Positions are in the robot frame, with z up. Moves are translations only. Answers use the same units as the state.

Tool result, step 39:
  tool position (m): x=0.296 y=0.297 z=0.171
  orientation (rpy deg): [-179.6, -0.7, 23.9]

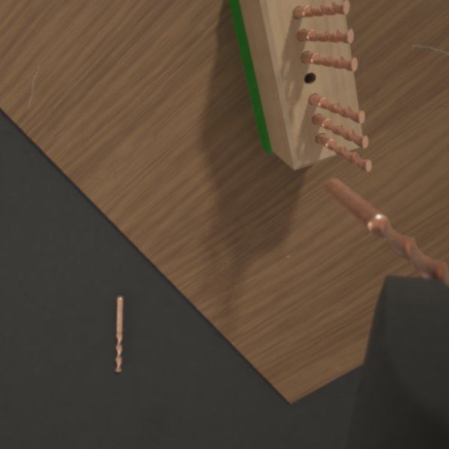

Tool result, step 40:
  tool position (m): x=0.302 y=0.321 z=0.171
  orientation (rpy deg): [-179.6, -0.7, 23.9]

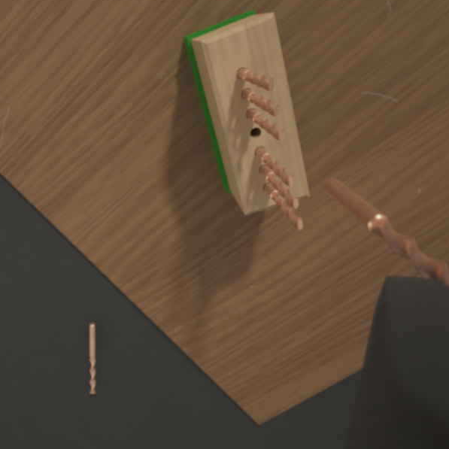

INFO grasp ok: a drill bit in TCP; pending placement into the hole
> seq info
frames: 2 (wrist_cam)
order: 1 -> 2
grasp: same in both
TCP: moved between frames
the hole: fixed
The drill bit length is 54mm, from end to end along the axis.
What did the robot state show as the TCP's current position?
x=0.302 y=0.321 z=0.171
